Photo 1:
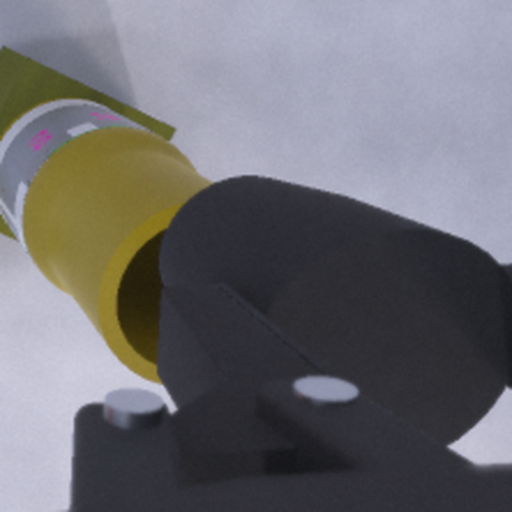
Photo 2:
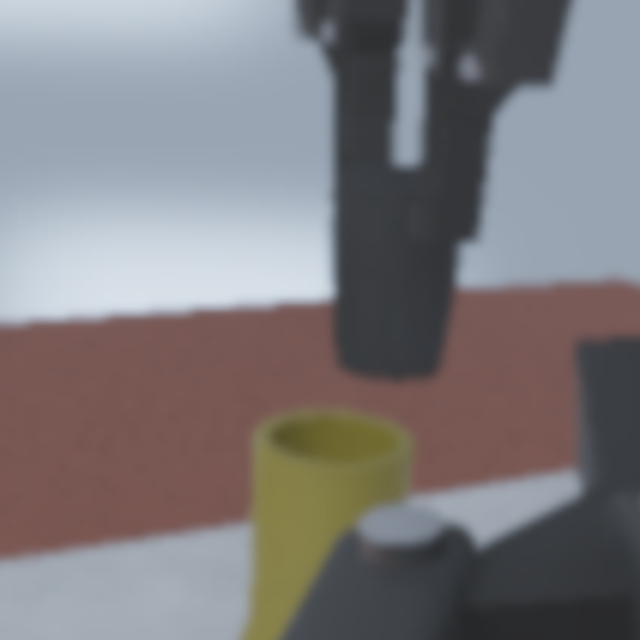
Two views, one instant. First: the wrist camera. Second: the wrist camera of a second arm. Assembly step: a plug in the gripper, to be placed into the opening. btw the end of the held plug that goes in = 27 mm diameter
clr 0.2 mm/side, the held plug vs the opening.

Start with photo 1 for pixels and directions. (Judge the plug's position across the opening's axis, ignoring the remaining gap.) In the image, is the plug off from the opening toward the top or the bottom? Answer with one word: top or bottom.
top
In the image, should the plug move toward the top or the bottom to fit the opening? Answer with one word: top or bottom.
bottom
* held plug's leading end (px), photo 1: (237, 251)
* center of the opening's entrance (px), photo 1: (199, 296)
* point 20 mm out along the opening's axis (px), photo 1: (248, 341)
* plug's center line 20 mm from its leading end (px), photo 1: (299, 296)
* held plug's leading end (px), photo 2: (388, 364)
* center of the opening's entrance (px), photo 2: (334, 438)
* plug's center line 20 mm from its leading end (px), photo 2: (394, 272)
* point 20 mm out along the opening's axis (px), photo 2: (339, 347)
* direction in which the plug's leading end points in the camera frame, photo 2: [-0.05, 0.94, 0.32]
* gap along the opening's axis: 14.8 mm
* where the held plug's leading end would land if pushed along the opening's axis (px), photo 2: (383, 430)
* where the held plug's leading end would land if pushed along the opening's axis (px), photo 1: (201, 226)
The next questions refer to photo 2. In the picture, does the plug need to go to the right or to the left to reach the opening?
It needs to go to the left.
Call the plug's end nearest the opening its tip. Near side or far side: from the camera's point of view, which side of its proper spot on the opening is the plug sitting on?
Far side
